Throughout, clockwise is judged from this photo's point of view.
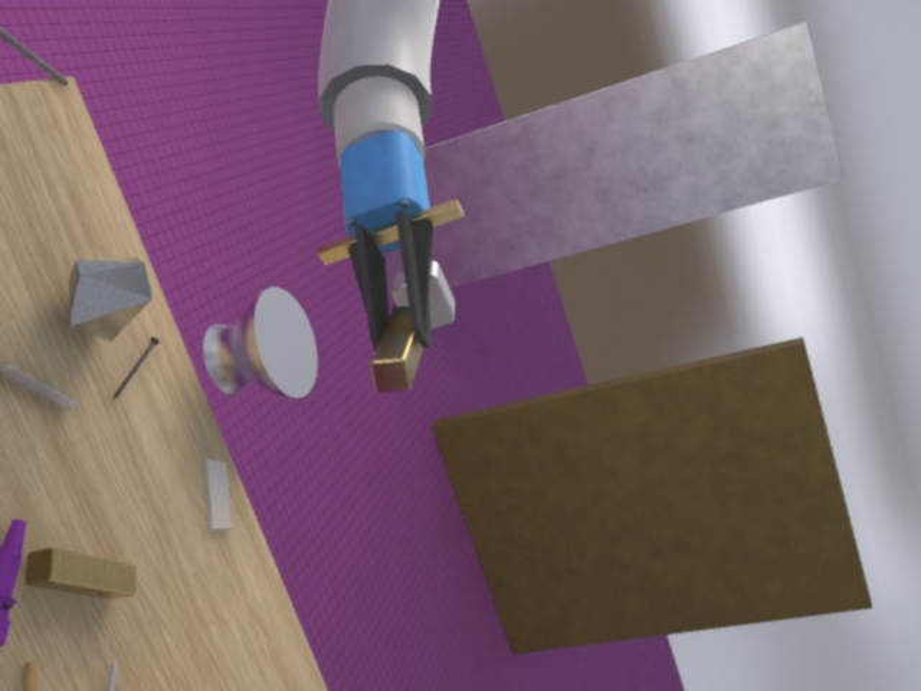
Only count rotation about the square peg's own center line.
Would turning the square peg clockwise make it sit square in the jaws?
no
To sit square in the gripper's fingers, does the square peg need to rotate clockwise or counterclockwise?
counterclockwise
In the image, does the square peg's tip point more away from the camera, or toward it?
toward
